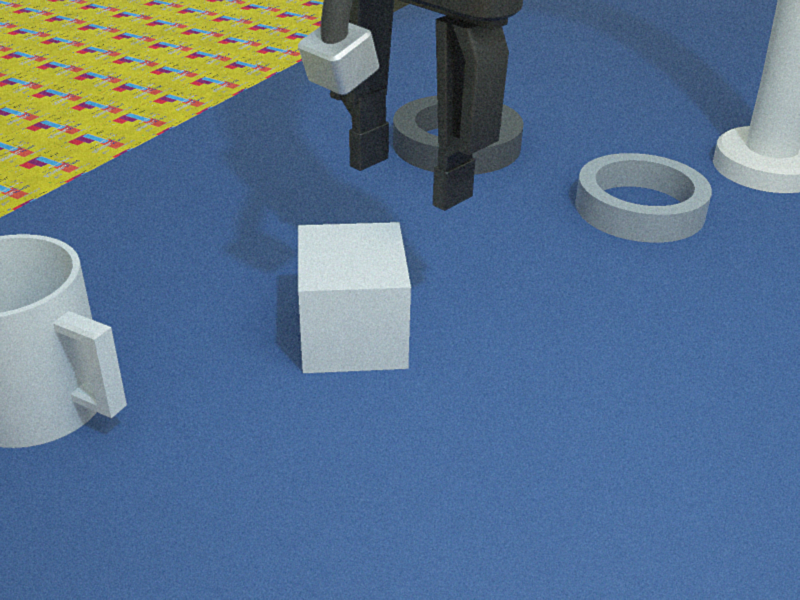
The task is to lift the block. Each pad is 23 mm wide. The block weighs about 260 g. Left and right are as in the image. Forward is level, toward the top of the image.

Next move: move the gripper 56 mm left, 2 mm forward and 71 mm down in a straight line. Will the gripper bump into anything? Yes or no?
Yes
